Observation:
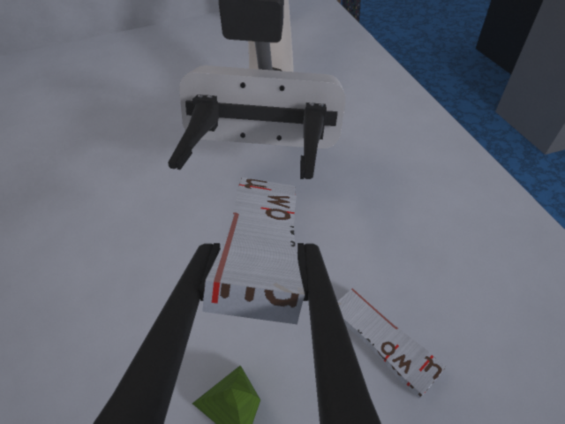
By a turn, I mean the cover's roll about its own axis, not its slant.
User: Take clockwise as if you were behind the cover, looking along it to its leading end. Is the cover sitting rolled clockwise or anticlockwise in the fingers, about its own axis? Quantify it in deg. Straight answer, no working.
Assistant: clockwise, 10°
